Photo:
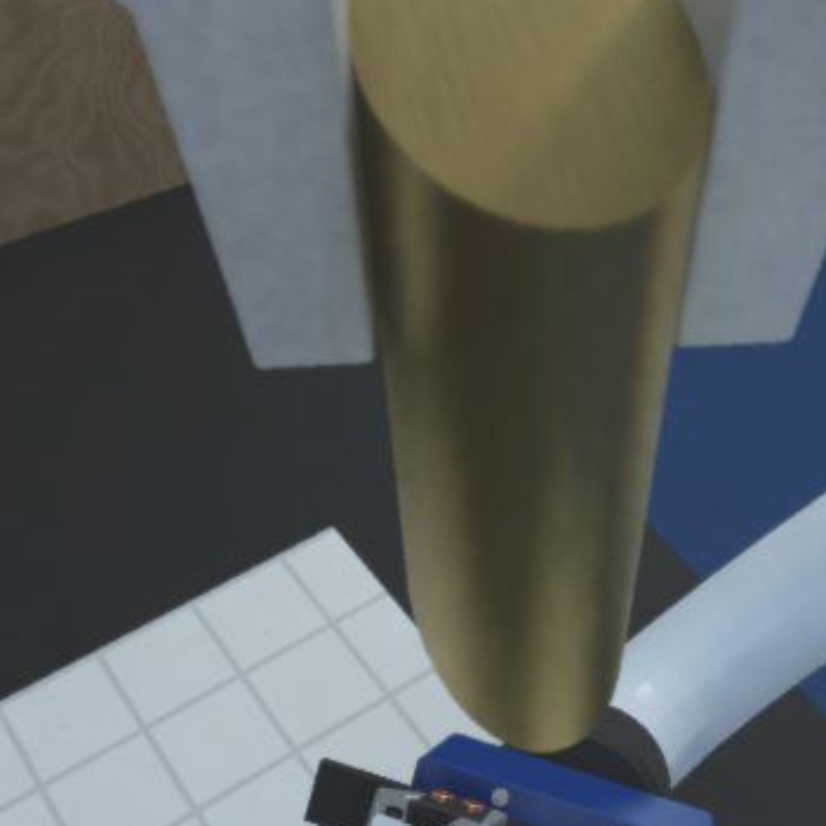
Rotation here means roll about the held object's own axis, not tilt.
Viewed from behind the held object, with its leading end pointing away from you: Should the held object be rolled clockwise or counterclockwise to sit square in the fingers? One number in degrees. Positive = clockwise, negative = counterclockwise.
7
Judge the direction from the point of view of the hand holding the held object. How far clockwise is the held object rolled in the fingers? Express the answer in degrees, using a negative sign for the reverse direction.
-7
